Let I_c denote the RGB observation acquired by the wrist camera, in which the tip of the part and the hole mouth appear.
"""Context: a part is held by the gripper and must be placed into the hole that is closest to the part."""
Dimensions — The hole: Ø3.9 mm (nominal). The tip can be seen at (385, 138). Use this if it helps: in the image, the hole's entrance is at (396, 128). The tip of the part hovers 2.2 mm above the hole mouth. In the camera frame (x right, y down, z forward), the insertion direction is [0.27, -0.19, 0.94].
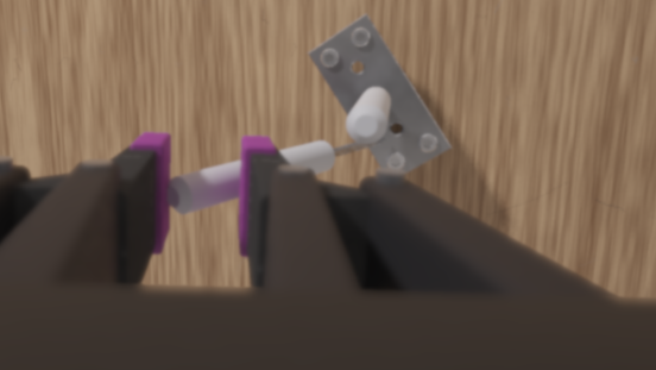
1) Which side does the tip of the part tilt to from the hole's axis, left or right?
right

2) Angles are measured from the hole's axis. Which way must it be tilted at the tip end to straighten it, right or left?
left

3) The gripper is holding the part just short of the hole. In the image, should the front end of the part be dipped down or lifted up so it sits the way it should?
down

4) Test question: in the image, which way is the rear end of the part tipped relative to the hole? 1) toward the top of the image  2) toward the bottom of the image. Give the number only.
2

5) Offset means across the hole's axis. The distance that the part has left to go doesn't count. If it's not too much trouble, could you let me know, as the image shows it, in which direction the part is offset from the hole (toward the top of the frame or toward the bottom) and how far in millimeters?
Toward the bottom of the frame, 3.0 mm

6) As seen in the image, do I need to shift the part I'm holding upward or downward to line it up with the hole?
upward

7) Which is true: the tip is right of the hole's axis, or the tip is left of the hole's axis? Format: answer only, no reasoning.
left

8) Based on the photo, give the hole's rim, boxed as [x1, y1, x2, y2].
[390, 123, 402, 134]

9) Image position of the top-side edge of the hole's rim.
(397, 123)

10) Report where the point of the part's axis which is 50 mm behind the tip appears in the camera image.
(284, 166)

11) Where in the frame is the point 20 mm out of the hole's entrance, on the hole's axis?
(396, 138)

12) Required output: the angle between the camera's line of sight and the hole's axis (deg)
8°

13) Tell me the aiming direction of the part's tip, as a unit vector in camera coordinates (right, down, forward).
[0.72, -0.17, 0.67]

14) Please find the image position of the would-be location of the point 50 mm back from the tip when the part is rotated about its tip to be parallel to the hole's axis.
(380, 170)

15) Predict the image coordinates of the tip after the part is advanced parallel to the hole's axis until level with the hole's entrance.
(385, 137)
